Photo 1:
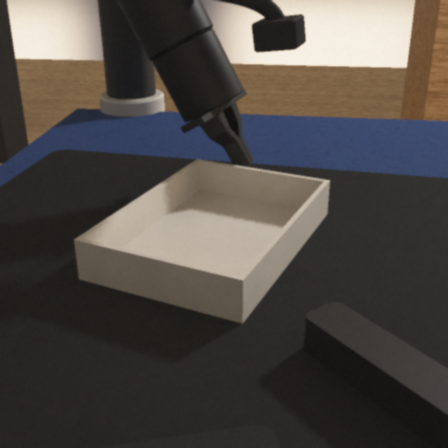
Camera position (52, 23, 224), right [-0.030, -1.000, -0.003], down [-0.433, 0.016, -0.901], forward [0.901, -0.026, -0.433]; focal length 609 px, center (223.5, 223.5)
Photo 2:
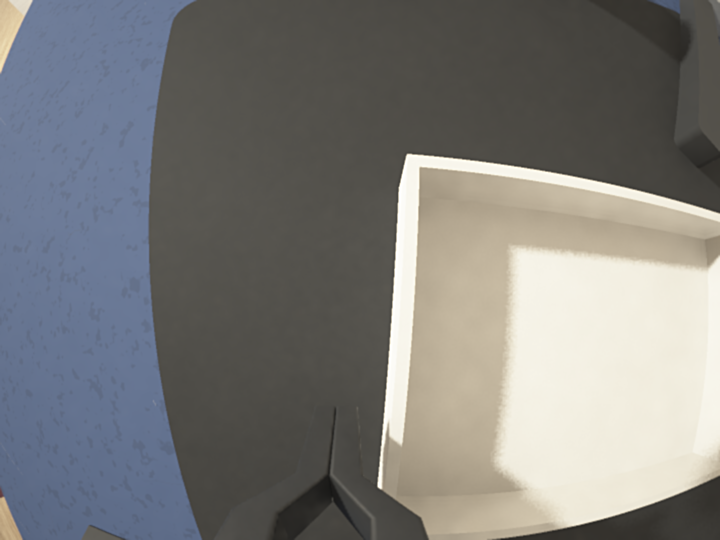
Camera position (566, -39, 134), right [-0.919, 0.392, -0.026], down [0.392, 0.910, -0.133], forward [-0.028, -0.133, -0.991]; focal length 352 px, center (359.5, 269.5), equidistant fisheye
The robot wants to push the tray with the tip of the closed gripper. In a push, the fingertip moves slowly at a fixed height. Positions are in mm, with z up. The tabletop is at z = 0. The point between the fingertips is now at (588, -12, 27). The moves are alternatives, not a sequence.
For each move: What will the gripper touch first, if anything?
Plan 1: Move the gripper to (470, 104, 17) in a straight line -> The tray
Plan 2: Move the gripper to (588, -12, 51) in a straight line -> Nothing
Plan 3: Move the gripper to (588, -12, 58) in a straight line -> Nothing
